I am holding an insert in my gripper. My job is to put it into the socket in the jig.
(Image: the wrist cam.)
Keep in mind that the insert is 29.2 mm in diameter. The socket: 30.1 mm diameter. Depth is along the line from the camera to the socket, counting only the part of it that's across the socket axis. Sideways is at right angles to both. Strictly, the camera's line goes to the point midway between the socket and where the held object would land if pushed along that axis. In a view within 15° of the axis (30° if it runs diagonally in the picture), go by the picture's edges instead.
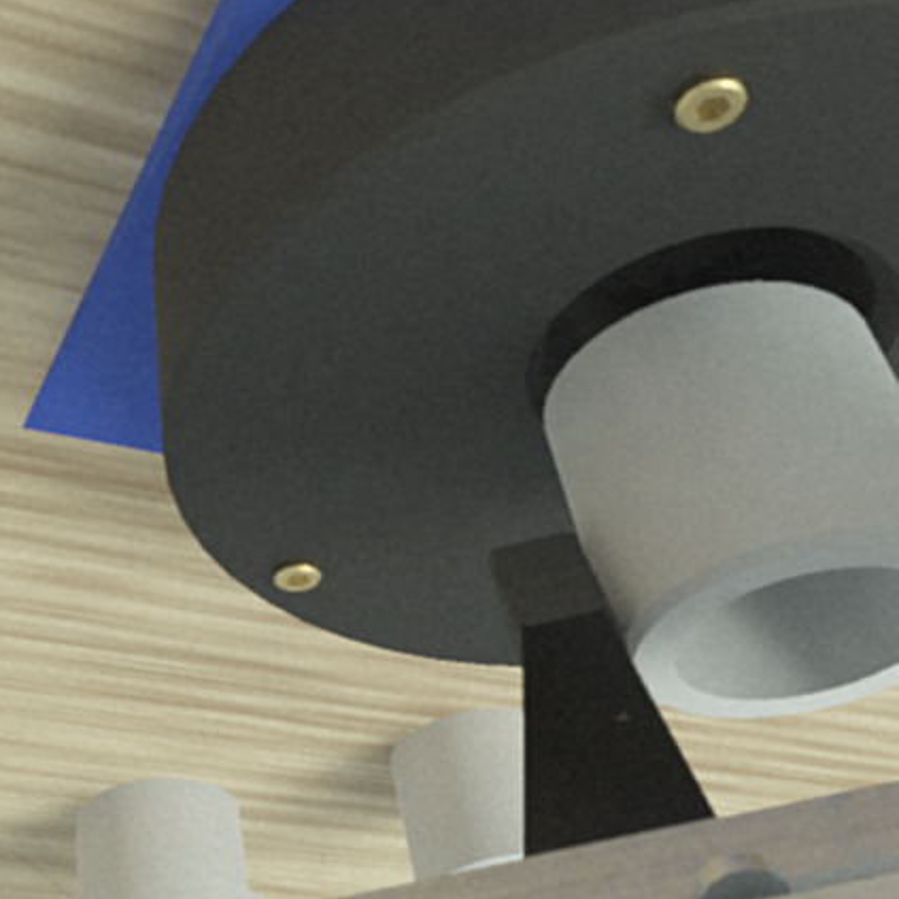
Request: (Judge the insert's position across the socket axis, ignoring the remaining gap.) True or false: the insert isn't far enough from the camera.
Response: False
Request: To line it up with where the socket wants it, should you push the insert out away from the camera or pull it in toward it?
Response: Pull in
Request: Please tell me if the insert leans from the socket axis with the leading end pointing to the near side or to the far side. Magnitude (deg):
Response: Far side, 1°
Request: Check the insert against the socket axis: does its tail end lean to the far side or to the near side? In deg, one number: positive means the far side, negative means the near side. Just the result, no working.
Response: -1
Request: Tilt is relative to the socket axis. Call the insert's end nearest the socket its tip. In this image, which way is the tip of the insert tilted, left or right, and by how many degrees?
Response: Left, 2 degrees
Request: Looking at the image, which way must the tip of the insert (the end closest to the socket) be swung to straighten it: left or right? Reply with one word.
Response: right
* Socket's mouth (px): x=710, y=353
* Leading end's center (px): x=704, y=390
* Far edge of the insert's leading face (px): x=736, y=470
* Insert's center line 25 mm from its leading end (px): x=808, y=637
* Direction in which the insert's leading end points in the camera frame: [-0.05, -0.72, 0.69]
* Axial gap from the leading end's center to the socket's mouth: 3.0 mm
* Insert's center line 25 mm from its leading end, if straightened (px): x=800, y=641
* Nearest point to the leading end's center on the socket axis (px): x=720, y=378
